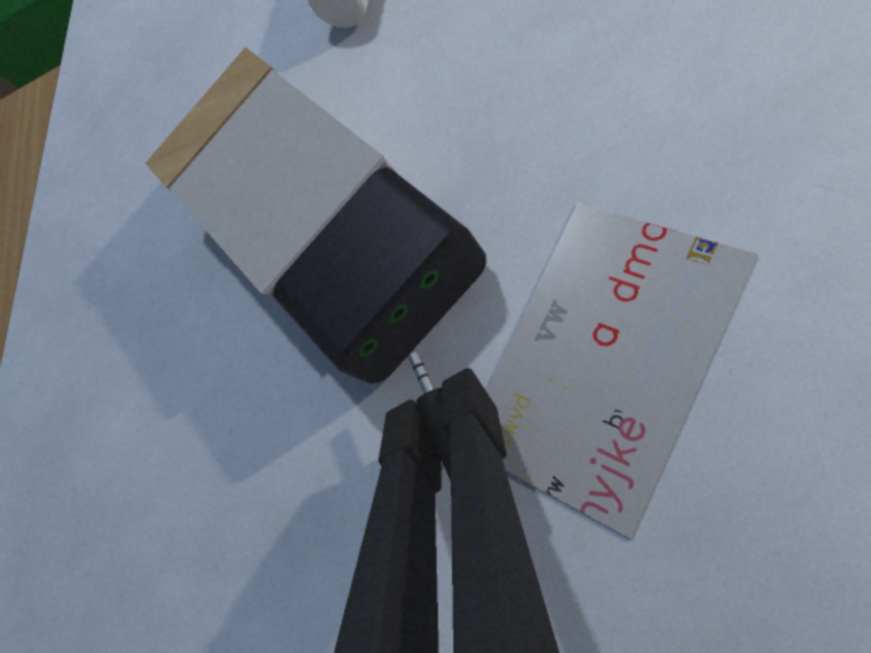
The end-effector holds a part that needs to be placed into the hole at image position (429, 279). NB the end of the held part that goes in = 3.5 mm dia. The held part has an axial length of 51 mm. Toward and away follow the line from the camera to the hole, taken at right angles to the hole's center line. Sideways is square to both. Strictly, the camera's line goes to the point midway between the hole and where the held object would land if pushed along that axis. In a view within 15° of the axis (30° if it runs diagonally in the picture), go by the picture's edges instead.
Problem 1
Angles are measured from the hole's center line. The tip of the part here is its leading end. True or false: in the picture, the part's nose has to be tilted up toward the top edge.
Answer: False
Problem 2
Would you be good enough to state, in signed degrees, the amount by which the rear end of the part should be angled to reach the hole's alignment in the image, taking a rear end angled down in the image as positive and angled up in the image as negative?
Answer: -20°
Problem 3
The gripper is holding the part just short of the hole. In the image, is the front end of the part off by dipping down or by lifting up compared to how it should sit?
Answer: up
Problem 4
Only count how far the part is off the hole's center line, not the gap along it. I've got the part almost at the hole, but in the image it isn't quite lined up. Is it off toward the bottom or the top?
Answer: bottom
